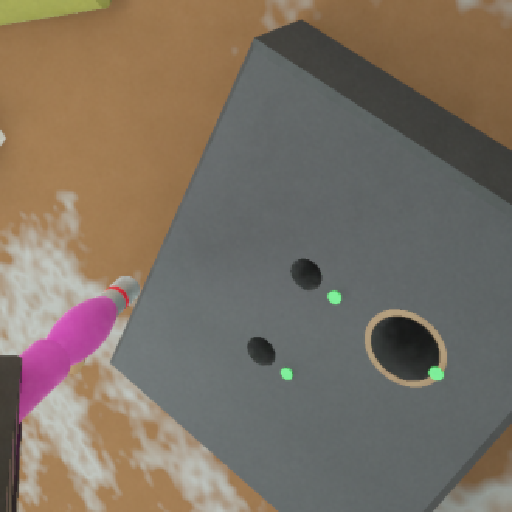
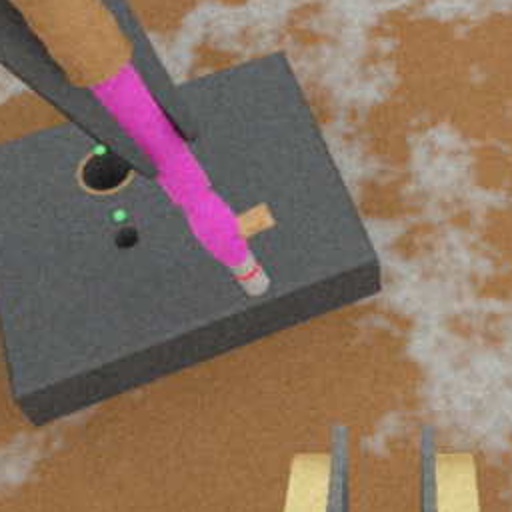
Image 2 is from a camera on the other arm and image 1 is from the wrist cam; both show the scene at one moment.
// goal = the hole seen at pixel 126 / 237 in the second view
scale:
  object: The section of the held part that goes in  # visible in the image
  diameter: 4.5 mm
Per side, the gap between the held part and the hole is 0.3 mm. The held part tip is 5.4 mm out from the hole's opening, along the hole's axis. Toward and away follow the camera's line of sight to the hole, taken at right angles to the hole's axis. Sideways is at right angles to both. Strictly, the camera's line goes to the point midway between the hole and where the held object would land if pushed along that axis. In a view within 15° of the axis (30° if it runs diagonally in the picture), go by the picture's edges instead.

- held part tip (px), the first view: x=128, y=287
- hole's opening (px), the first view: x=306, y=274
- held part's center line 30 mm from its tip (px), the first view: x=49, y=360
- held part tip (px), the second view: x=257, y=285
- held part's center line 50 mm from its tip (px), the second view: x=136, y=112
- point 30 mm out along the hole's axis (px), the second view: x=88, y=153
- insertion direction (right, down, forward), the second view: [0.03, 0.63, 0.78]
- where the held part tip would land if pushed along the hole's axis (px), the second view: x=261, y=298
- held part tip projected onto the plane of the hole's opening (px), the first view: x=146, y=276
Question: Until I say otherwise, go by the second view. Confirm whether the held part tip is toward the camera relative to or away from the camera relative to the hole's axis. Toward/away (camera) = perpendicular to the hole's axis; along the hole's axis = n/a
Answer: toward
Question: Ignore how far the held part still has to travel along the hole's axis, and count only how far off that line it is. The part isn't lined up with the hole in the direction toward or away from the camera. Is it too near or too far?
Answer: Too near
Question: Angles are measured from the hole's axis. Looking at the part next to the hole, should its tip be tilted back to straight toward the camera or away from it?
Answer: Its tip should be tilted back away from the camera.
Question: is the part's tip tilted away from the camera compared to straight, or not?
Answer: no
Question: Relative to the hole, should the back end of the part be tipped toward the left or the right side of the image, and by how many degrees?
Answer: Toward the right side, 11 degrees
